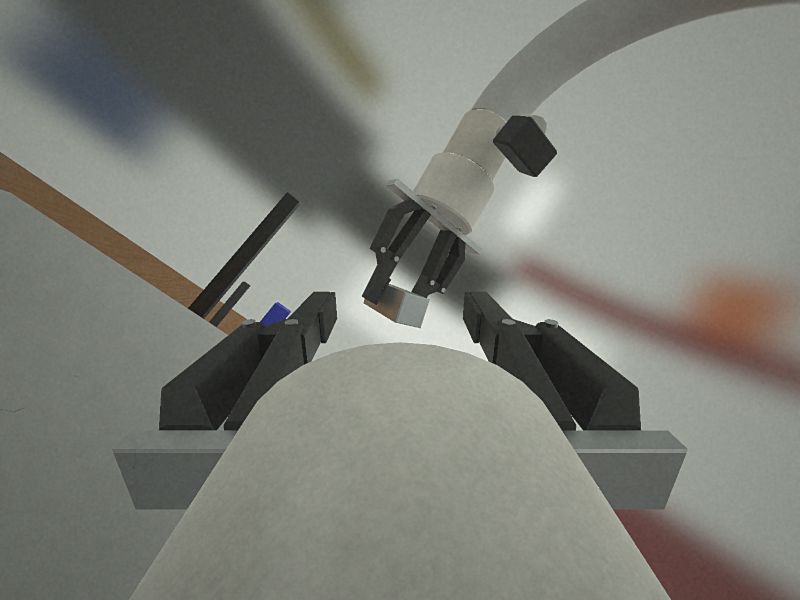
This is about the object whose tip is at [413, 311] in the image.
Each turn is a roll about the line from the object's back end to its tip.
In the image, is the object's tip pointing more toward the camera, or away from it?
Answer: toward
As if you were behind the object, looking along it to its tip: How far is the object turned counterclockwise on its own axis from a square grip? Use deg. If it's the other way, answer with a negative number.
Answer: -13
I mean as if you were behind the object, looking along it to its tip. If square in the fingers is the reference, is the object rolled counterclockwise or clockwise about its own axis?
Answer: clockwise
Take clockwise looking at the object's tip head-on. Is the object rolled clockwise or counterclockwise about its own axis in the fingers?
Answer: counterclockwise
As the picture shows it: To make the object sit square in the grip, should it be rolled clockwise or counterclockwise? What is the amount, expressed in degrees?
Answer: clockwise, 13°
